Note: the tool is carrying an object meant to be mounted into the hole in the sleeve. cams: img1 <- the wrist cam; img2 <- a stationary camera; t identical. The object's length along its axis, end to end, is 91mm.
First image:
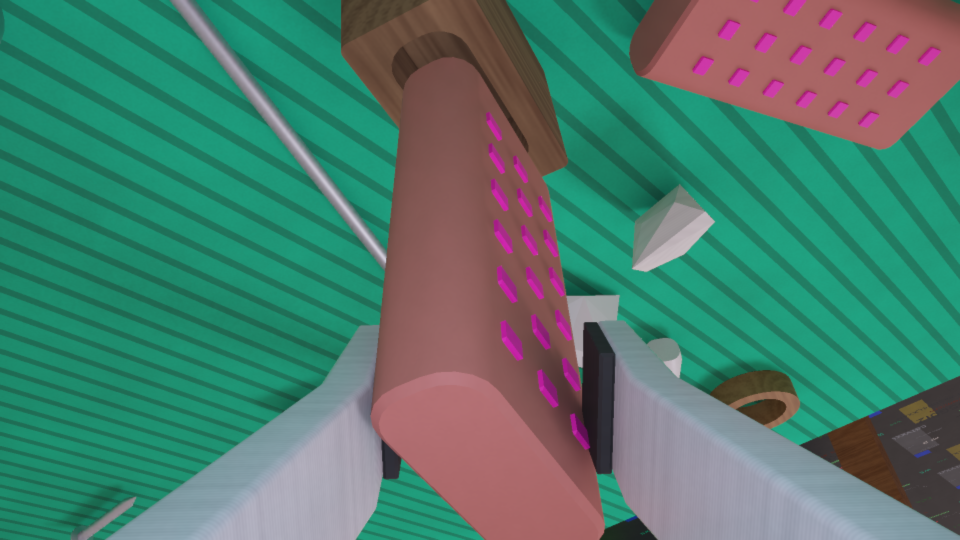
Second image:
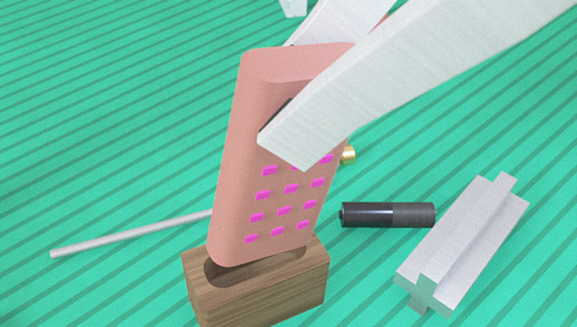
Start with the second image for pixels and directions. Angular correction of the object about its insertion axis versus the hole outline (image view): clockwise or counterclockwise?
clockwise
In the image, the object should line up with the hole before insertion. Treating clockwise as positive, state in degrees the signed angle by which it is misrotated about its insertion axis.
-2°
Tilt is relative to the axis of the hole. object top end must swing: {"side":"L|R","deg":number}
{"side":"L","deg":11}
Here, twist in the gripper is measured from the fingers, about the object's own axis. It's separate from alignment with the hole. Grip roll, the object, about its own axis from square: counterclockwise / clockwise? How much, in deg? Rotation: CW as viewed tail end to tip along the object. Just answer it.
Counterclockwise, 29°
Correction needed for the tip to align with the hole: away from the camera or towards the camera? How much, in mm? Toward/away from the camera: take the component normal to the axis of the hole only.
Away, 2 mm
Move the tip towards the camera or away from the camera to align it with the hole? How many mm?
Away, 2 mm
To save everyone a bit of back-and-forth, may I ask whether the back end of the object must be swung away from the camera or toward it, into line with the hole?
Toward
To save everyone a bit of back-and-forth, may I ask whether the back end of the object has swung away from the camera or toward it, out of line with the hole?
Away
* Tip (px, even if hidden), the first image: [479, 145]
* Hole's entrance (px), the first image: [464, 111]
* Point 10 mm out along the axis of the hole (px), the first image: [468, 139]
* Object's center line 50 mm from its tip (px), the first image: [487, 291]
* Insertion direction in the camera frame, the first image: [-0.11, -0.76, 0.63]
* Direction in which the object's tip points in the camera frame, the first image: [-0.03, -0.64, 0.77]
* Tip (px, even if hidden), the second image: [259, 241]
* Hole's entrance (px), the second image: [255, 256]
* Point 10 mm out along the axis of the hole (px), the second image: [255, 243]
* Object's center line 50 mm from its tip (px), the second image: [284, 154]
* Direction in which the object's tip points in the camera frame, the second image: [-0.22, 0.73, 0.65]
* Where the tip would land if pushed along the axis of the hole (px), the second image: [259, 260]
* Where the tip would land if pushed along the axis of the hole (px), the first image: [472, 105]
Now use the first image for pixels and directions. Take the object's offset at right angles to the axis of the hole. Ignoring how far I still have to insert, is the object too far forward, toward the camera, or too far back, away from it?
It's too far forward.
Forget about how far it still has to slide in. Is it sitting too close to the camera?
Yes
